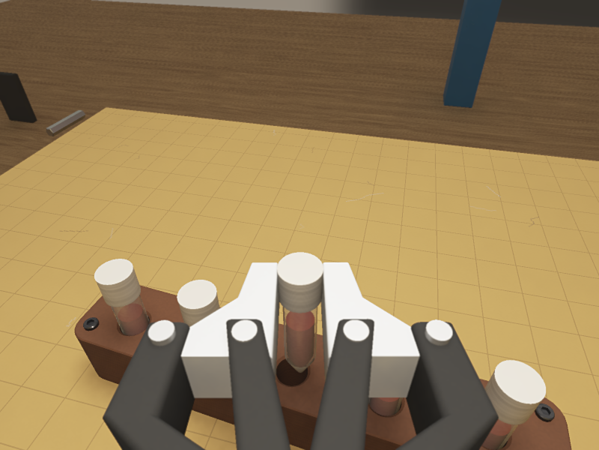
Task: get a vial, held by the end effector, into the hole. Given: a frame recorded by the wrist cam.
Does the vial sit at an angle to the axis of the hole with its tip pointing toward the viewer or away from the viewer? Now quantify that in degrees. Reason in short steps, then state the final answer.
Tip at [300, 369]
30 mm back along its center line: [300, 298]
If it were straight, that would be at [300, 298]
The difference has a component of 0.0 px toward the viewer
At about 3.22 px/mm, that's 0.0 / 3.22 = 0.0 mm
Its back end leans asin(0.0 / 30) = 0° that way
Answer: 0°
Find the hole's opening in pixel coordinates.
[291, 369]
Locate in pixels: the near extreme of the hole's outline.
[291, 384]
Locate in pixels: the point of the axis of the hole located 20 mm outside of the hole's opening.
[291, 325]
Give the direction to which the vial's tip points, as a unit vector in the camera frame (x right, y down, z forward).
[0.00, 0.78, 0.63]
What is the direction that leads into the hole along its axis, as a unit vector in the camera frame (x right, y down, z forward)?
[0.00, 0.78, 0.63]
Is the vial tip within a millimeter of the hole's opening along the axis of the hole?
Yes
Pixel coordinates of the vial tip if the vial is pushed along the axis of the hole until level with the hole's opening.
[300, 369]
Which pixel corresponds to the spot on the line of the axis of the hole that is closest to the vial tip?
[291, 369]
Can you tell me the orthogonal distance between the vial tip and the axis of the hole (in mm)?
2.4
